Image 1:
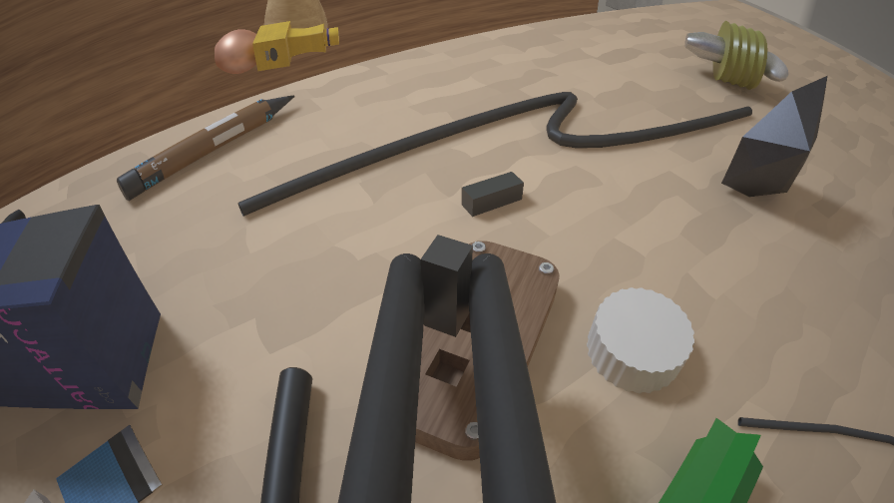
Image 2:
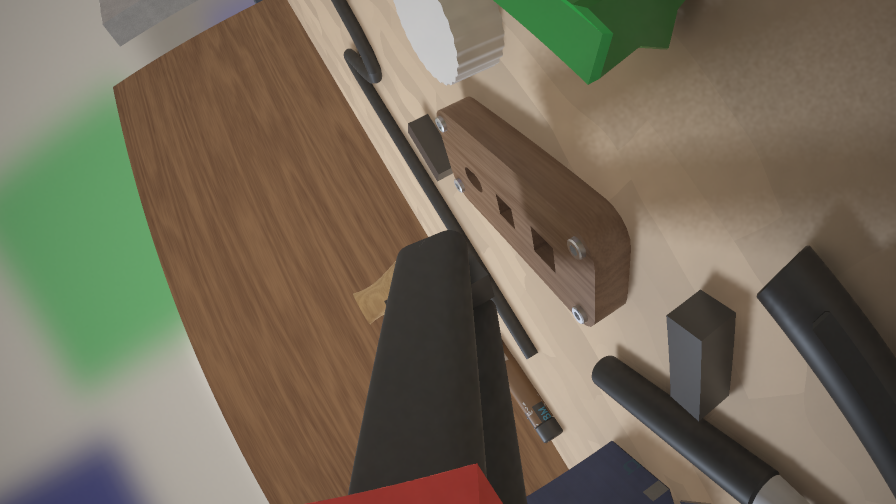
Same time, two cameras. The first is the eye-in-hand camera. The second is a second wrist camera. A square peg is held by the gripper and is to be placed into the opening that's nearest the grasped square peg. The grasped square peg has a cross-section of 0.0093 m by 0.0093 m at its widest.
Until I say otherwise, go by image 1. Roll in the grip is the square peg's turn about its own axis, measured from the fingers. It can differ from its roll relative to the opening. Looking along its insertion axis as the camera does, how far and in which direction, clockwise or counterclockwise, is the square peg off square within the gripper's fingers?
It's 24° clockwise off square in the fingers.
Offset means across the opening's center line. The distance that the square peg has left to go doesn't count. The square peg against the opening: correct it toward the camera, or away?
toward the camera
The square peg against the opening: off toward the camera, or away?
away
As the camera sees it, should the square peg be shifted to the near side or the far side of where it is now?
the near side
